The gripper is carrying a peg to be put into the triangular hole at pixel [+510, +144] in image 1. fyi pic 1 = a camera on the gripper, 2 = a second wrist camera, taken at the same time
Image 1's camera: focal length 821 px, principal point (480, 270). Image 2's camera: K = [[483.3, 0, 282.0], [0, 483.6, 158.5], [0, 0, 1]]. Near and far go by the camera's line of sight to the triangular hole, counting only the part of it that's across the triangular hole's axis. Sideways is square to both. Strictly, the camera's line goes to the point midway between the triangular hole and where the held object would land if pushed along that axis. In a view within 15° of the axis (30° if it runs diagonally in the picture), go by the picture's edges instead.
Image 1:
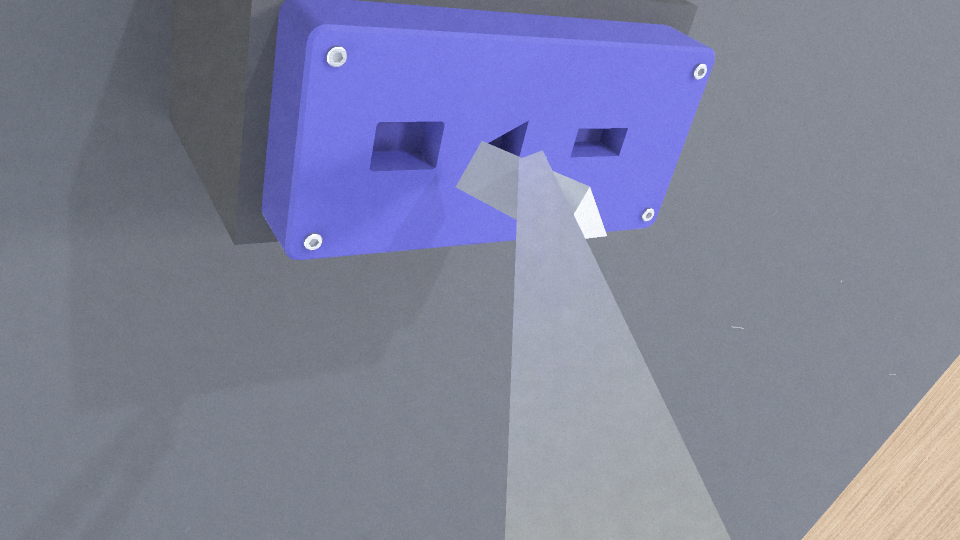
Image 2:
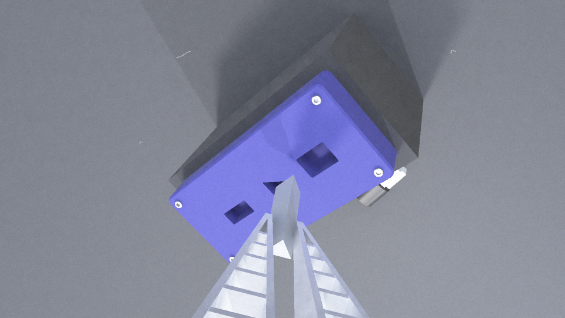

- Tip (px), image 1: (479, 170)
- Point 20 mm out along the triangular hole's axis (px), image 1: (558, 185)
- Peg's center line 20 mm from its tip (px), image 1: (533, 196)
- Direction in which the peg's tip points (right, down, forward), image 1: [-0.51, -0.34, 0.79]
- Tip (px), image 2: (290, 185)
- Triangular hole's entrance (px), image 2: (275, 188)
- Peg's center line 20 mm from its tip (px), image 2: (284, 218)
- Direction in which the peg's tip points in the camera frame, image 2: [0.12, -0.63, 0.77]
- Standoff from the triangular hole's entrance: 11 mm
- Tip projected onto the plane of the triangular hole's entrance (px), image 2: (296, 172)
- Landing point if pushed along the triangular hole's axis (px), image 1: (456, 148)
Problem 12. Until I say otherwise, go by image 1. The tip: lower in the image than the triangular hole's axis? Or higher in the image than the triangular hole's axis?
Lower
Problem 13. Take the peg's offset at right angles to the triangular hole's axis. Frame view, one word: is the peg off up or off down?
down
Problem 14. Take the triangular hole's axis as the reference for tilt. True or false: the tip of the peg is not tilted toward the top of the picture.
True
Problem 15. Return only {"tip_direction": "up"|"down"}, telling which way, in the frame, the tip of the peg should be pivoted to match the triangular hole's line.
{"tip_direction": "up"}
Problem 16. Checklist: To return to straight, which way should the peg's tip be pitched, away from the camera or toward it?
The tip should be pitched 7.5° toward the camera.
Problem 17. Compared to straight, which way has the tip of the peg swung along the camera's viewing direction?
Away from the camera
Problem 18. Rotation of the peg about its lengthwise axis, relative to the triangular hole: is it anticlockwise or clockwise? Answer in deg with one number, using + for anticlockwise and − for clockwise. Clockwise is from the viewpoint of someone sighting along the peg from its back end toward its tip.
+31.2
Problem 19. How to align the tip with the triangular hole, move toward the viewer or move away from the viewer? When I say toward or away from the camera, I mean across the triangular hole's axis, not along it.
Away
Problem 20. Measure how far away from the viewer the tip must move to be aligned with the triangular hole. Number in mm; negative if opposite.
+11
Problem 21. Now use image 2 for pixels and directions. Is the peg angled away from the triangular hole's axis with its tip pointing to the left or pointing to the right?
Left
